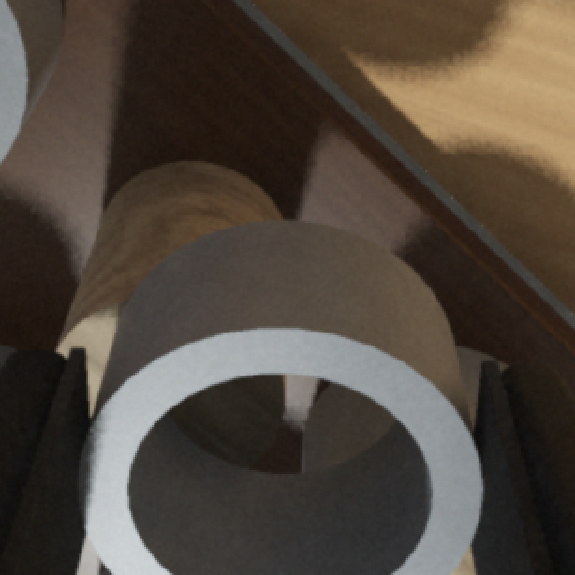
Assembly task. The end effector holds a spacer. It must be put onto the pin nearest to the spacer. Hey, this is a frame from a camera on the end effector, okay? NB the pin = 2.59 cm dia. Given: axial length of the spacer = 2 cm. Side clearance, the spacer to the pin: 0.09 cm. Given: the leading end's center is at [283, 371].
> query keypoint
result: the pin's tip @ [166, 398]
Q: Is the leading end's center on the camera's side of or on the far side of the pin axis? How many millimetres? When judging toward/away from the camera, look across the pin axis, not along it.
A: Camera's side, 5.2 mm
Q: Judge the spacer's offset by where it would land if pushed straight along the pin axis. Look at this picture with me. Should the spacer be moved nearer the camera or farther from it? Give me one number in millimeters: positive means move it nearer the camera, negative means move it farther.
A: -5.2 mm
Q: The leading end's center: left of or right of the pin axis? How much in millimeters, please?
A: Right, 12.2 mm
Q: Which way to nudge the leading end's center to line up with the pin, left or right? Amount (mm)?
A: Left, 12.2 mm
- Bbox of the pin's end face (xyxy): [47, 297, 284, 490]
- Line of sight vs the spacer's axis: 35°
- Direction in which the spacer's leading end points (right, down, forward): [0.02, -0.44, 0.90]
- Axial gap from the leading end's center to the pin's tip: 0.2 mm
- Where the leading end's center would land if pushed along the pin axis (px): [283, 370]
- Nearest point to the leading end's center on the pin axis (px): [166, 399]
